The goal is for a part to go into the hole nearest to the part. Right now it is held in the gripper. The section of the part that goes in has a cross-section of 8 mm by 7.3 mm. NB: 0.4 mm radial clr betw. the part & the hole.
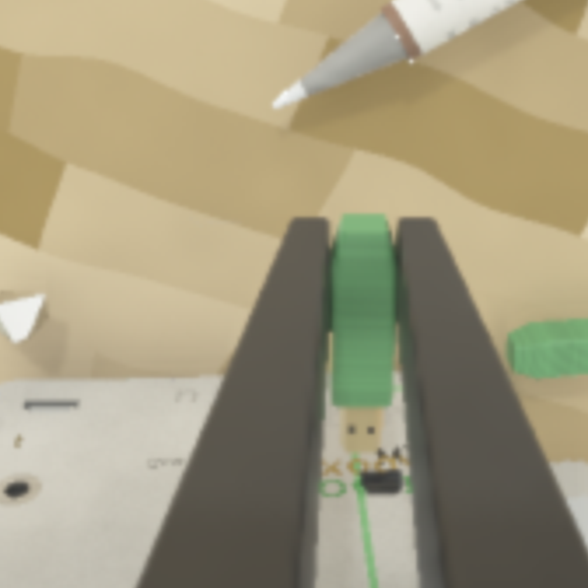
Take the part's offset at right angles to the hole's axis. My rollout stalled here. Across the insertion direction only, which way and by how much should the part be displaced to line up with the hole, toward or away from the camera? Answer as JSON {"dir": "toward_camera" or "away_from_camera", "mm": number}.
{"dir": "away_from_camera", "mm": 2.4}

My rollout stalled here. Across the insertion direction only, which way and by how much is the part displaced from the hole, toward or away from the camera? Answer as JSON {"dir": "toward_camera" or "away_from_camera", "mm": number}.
{"dir": "toward_camera", "mm": 2.4}

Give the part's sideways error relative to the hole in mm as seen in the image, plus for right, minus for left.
-4.3 mm

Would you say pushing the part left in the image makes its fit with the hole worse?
Yes
